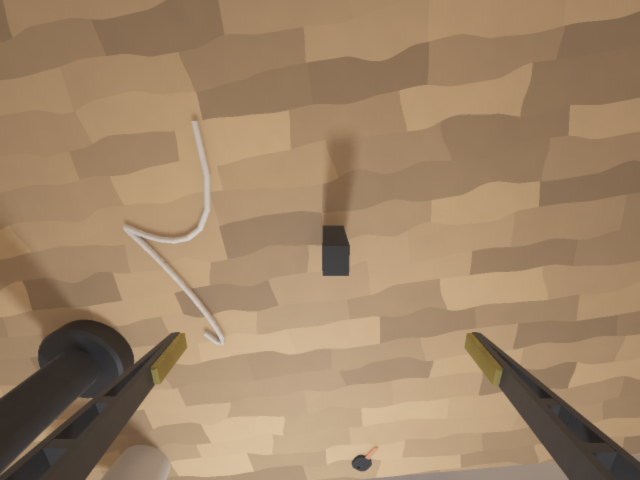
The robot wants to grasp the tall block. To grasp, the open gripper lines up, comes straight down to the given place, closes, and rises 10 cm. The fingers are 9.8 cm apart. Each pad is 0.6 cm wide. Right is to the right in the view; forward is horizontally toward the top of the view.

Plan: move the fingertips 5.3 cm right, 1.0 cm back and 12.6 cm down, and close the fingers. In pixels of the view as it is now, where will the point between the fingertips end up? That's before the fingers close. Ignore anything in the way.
(388, 251)

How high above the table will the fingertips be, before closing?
4.0 cm

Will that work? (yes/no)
no

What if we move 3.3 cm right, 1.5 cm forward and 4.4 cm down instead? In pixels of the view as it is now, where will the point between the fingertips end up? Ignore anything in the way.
(391, 256)

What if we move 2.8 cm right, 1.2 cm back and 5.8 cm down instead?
(372, 292)

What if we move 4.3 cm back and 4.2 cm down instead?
(323, 357)

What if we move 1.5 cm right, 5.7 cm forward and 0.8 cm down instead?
(371, 172)
